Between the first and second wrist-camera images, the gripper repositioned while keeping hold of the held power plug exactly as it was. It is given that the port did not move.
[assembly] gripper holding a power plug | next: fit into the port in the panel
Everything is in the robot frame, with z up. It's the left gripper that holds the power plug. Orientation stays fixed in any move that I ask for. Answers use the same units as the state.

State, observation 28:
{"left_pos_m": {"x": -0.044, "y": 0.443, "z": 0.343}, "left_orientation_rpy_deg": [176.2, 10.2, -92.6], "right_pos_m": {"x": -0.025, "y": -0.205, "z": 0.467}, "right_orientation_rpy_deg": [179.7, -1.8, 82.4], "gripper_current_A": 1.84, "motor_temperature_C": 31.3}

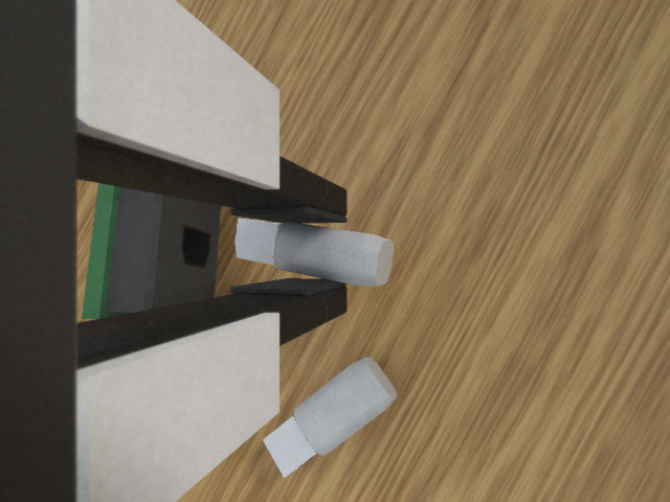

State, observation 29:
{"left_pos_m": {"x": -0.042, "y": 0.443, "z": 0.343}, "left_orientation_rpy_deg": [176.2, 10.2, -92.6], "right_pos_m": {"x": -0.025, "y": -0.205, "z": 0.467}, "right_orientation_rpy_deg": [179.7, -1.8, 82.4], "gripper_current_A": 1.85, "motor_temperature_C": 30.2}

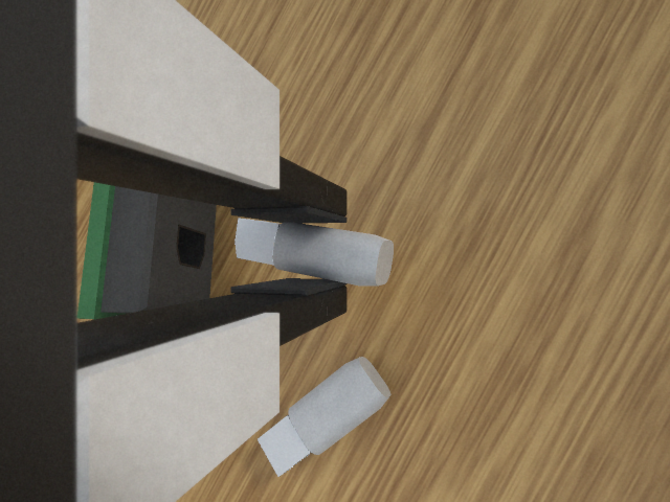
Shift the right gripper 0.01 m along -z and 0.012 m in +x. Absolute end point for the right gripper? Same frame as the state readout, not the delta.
{"x": -0.013, "y": -0.205, "z": 0.457}
